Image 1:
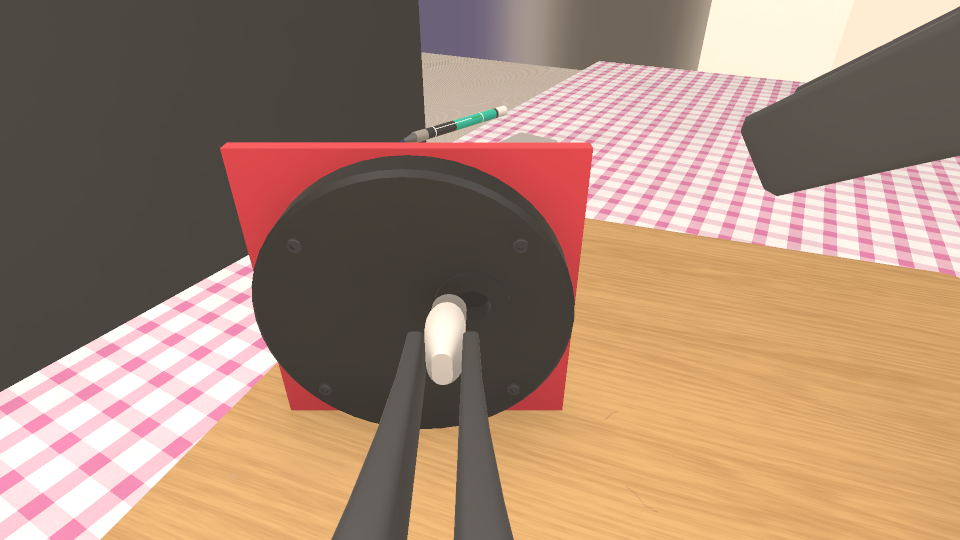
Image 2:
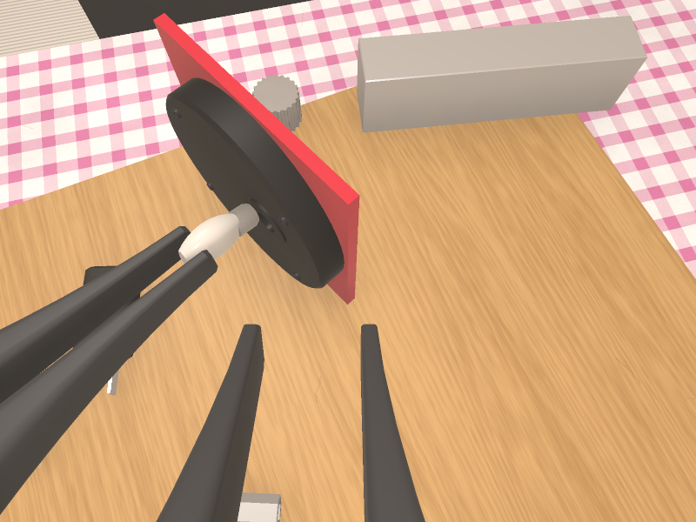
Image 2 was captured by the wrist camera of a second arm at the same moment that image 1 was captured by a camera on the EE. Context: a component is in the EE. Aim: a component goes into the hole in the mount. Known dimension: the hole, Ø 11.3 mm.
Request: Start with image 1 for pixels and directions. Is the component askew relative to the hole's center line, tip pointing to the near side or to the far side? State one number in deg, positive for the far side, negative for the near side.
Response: 9
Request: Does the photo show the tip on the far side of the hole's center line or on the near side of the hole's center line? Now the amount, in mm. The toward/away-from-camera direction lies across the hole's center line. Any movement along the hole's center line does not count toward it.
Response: 0 mm
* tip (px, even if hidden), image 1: (449, 306)
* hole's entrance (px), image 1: (472, 306)
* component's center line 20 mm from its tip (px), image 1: (445, 340)
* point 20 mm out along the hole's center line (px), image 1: (471, 348)
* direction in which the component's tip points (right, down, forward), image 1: [0.00, -0.40, 0.92]
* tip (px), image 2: (252, 212)
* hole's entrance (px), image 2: (265, 222)
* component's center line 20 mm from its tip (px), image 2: (213, 238)
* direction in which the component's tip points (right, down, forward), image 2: [0.72, -0.57, 0.40]
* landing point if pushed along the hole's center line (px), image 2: (254, 210)
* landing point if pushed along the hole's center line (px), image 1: (449, 304)
